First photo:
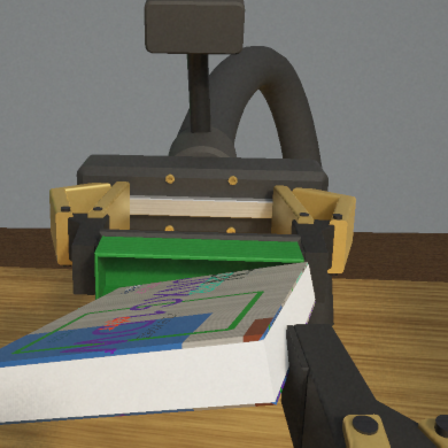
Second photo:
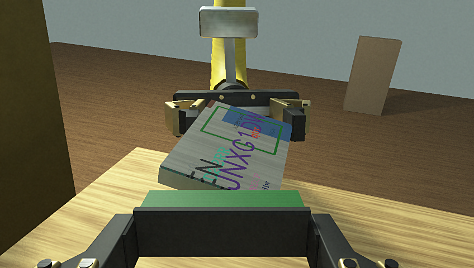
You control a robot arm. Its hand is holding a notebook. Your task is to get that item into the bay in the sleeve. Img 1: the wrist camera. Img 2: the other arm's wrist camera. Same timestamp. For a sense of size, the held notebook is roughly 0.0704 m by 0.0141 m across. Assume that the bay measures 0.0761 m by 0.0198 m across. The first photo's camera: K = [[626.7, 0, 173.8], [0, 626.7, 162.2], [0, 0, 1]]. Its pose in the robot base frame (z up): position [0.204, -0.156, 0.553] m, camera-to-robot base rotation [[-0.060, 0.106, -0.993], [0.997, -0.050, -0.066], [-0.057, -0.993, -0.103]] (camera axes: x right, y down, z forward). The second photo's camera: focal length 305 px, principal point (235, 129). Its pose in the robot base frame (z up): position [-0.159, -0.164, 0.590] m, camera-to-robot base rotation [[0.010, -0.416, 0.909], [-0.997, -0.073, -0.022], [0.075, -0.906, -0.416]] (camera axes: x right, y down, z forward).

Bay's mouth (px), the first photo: (197, 283)
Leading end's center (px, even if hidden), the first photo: (213, 294)
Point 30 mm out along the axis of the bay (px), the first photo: (196, 322)
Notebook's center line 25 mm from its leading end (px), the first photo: (195, 309)
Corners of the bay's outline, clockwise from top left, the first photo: (97, 256), (300, 262), (297, 311), (98, 304)
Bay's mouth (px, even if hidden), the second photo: (223, 208)
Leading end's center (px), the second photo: (214, 194)
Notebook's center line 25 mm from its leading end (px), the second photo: (226, 169)
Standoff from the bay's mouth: 11.7 mm
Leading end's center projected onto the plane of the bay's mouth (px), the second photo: (213, 205)
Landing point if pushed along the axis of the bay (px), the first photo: (213, 280)
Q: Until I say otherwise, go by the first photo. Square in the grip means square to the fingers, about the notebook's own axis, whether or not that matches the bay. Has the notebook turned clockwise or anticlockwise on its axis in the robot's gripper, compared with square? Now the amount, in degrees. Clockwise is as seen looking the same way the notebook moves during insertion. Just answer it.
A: Anticlockwise, 11 deg
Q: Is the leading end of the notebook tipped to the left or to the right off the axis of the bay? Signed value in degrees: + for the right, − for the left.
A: 14
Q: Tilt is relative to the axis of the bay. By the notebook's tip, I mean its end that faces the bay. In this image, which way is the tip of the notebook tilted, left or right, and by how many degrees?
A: Right, 14 degrees
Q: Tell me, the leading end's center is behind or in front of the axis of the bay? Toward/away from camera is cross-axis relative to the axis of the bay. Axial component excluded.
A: In front
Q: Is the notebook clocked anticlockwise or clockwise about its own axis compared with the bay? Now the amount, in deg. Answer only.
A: Anticlockwise, 14 deg
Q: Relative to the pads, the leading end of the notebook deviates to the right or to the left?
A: Right
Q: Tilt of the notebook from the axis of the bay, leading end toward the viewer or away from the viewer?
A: Away
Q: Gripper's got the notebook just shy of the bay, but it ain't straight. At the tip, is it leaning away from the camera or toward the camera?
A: Away
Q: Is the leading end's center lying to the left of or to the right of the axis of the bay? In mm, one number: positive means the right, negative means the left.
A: 5.9
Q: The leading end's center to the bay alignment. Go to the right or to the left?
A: Left
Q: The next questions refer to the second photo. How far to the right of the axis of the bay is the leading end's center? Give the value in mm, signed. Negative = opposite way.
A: -6.0
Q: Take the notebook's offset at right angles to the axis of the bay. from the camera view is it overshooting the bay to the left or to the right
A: to the left
